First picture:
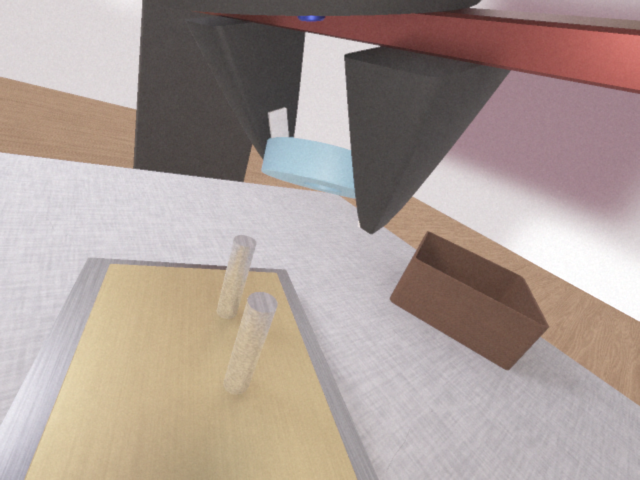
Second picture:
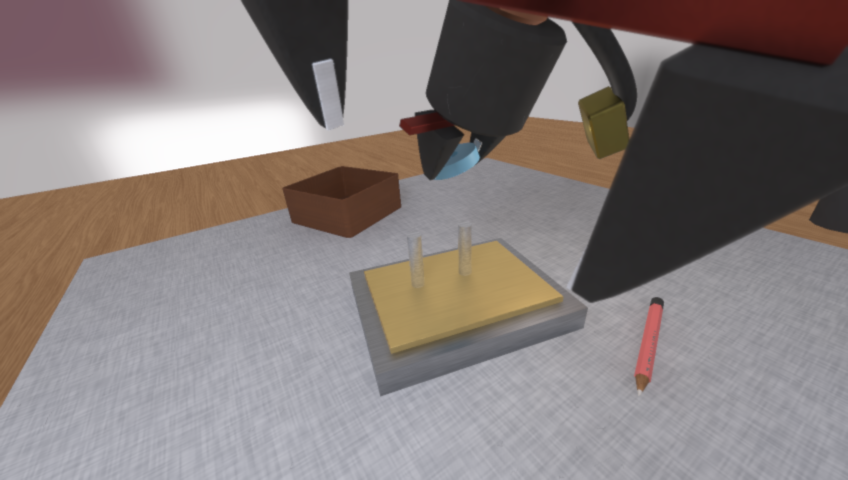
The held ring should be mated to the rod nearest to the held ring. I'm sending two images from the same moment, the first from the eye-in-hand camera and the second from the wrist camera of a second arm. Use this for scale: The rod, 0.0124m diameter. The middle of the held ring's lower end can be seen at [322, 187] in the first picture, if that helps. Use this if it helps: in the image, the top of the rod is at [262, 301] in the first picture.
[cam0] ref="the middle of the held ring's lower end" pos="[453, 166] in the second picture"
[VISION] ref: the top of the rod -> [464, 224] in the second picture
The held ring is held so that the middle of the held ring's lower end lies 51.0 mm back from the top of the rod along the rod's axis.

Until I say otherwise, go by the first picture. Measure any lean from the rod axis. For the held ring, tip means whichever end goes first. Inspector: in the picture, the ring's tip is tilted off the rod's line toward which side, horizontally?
Right

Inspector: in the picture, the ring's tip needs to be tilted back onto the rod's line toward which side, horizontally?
Left

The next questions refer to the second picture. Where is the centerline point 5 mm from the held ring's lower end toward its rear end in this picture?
[451, 161]

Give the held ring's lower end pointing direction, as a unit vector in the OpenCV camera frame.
[0.39, 0.78, 0.49]

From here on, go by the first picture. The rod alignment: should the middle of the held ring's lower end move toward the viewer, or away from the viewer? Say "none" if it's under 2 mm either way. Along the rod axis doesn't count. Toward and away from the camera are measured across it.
Toward

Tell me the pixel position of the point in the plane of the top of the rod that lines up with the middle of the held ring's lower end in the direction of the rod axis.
[284, 293]

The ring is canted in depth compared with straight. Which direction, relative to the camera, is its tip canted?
Toward the camera

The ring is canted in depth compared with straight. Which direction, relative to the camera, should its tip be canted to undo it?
Away from the camera

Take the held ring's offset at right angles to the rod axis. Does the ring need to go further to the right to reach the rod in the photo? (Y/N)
N

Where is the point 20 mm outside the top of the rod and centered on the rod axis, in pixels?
[275, 262]

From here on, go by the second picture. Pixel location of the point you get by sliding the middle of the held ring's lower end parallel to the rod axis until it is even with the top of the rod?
[454, 220]

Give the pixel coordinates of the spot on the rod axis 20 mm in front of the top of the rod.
[464, 203]

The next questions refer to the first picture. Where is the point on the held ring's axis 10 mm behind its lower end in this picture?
[329, 160]

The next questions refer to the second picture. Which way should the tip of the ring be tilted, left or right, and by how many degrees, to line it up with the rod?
Left, 19 degrees
